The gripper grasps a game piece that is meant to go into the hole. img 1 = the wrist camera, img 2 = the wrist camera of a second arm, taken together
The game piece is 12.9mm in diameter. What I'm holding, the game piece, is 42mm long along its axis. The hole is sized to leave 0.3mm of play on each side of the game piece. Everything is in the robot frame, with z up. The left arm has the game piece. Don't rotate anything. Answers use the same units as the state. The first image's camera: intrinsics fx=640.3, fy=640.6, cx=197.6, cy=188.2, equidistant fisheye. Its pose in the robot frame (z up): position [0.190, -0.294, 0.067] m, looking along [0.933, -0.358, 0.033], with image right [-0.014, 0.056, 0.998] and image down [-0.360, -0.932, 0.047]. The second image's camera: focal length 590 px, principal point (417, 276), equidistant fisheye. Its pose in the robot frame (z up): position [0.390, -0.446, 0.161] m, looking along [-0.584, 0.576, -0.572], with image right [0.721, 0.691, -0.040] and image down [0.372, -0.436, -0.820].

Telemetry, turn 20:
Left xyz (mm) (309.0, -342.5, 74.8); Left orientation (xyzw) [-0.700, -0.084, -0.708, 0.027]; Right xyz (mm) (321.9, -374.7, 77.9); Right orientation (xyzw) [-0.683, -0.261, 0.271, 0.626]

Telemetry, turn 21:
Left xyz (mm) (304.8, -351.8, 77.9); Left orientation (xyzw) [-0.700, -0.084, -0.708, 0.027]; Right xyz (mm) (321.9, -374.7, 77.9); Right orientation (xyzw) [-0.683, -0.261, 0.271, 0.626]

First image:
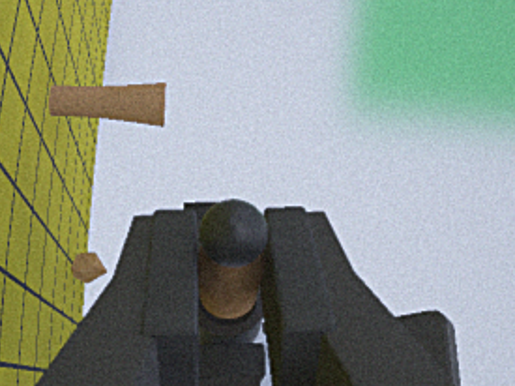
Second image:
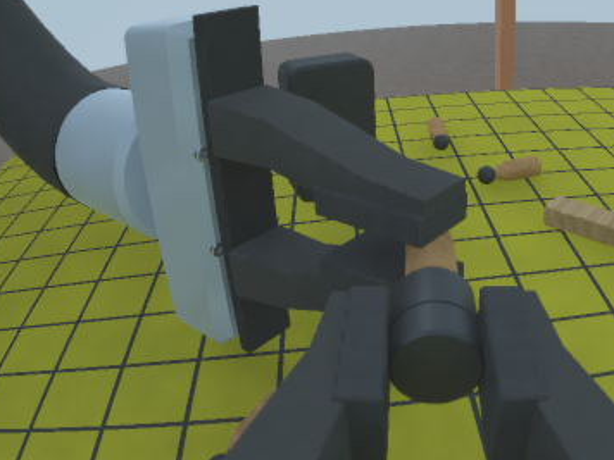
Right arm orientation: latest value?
[-0.683, -0.261, 0.271, 0.626]
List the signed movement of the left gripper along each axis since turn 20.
(-4.2, -9.3, 3.1)
